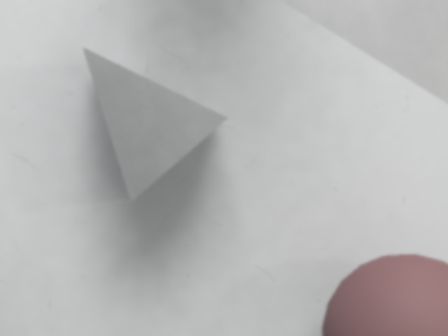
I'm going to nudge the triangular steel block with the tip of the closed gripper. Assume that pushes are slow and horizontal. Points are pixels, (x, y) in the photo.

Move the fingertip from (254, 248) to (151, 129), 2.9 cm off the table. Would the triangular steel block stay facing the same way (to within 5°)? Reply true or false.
true
